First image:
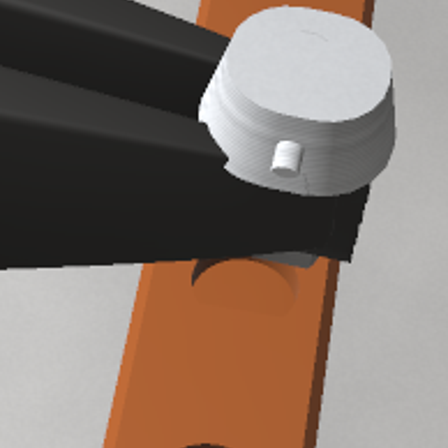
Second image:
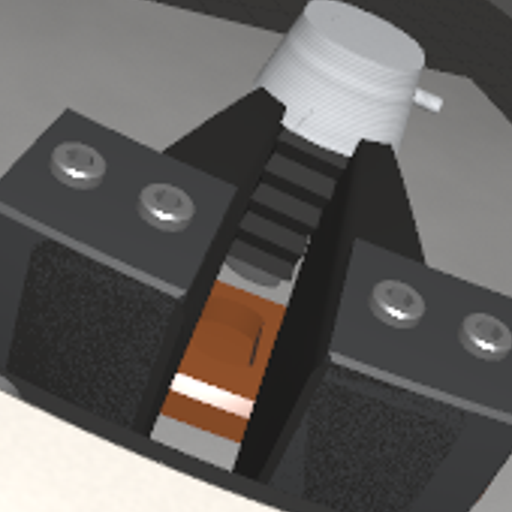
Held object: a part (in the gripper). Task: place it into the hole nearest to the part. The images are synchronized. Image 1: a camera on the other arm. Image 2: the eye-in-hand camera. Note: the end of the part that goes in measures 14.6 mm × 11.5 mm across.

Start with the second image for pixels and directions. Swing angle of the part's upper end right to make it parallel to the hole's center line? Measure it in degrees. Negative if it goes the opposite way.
-2
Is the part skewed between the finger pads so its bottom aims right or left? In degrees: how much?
Left, 2 degrees
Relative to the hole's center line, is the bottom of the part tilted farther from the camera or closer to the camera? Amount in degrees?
Closer, 1 degree
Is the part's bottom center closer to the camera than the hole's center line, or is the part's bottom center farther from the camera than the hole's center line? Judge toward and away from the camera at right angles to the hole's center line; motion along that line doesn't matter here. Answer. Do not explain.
Farther
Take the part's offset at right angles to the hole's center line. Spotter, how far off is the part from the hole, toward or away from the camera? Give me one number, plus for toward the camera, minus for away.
-3.3 mm
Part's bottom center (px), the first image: [273, 239]
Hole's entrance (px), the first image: [245, 282]
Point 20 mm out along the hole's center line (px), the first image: [256, 205]
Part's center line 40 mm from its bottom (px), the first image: [307, 68]
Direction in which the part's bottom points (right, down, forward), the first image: [0.00, 0.58, 0.81]
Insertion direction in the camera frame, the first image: [0.01, 0.61, 0.79]
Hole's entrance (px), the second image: [228, 330]
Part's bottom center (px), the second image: [258, 259]
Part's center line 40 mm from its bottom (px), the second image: [362, 40]
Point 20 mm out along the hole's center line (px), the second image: [268, 234]
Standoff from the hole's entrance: 13.1 mm
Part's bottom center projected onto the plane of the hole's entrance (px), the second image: [234, 319]
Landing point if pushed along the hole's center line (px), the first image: [265, 288]
